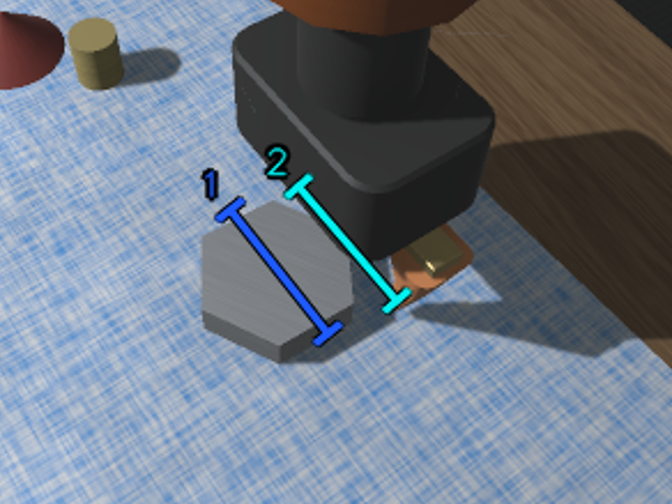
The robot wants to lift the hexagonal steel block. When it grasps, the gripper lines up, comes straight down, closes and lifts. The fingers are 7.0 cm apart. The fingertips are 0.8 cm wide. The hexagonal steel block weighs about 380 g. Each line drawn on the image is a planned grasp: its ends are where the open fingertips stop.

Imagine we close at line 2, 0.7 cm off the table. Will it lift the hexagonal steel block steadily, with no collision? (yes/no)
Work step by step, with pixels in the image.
Open fingertips: (298, 186) and (396, 300)
Way in: clear.
The fingers overlap it by 0.9 cm from their tips.
They only catch its edge, so the first finger pushes it aside.
Answer: no
